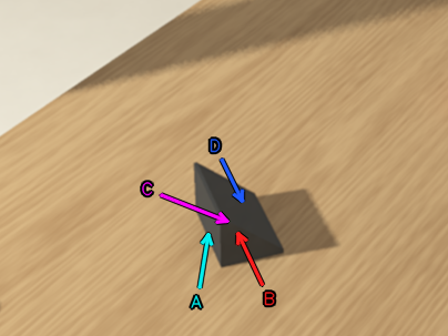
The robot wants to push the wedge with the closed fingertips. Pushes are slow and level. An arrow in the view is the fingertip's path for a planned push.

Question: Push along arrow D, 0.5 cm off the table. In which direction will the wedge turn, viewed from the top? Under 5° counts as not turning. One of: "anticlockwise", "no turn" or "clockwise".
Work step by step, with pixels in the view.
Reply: The push goes from (221, 159) to (242, 200).
In the view, it goes mostly down.
The center of mass is at (229, 216). Projected to the push's height, it's at (229, 226).
The push's line passes right of the center of mass.
Pushing down, right of the center of mass, turns it clockwise.
Answer: clockwise
